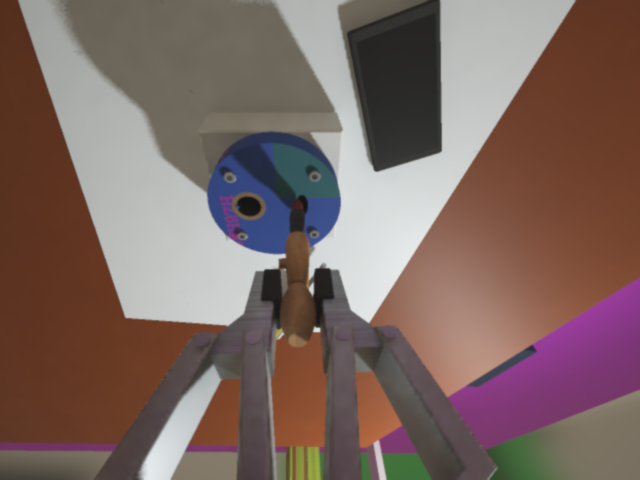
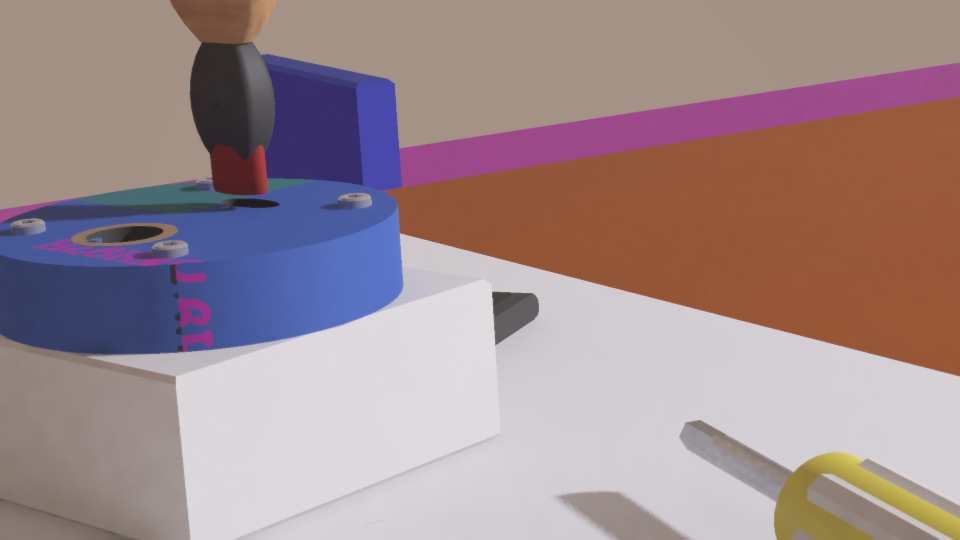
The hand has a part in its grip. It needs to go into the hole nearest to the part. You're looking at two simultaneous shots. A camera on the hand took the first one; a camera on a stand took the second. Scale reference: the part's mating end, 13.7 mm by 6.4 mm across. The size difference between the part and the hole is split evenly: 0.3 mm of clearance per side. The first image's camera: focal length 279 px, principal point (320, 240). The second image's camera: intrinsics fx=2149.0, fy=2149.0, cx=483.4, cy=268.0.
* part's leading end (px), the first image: (297, 209)
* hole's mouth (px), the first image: (302, 205)
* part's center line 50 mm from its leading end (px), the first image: (297, 276)
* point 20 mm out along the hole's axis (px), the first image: (302, 227)
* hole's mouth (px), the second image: (250, 203)
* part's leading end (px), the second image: (240, 191)
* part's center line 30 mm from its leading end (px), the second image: (225, 29)
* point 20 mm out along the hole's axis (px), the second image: (241, 96)
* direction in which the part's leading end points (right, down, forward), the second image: [0.06, 0.97, 0.23]
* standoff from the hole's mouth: 3 mm
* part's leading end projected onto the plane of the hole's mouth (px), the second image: (241, 206)
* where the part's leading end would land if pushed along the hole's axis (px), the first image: (297, 206)
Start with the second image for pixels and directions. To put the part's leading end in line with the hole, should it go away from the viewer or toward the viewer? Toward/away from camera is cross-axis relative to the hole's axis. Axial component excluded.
away
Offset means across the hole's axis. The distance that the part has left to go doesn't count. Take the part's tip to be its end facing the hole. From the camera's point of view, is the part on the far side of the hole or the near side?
The near side
